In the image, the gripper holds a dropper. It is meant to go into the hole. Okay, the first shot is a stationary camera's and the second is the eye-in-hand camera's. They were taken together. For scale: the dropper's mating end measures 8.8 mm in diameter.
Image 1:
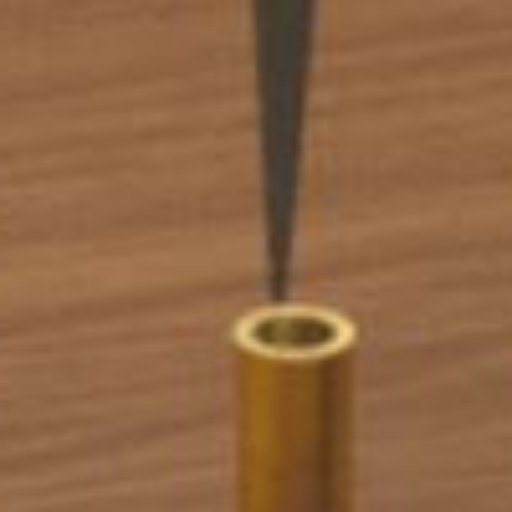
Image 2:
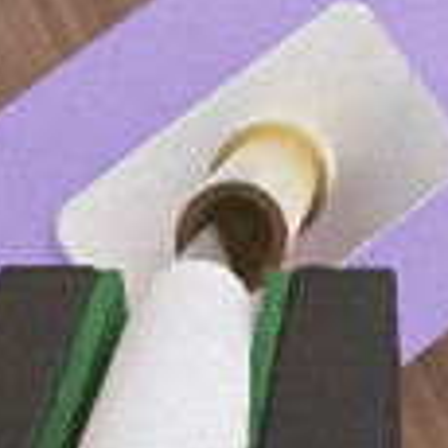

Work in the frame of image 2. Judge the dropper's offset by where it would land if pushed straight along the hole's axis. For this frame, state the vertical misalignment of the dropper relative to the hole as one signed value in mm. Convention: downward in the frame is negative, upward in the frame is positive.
+1.4 mm

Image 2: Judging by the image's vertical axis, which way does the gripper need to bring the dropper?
Down

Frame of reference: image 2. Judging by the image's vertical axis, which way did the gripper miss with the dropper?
Up

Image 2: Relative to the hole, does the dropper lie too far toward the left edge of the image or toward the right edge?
It lies too far toward the left edge.

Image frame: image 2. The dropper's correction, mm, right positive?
1.8 mm

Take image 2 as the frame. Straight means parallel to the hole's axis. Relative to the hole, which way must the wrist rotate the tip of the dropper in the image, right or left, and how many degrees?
Right, 5 degrees

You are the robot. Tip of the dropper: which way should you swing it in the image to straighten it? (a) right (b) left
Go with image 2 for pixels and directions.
a

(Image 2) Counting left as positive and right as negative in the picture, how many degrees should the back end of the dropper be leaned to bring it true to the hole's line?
5°
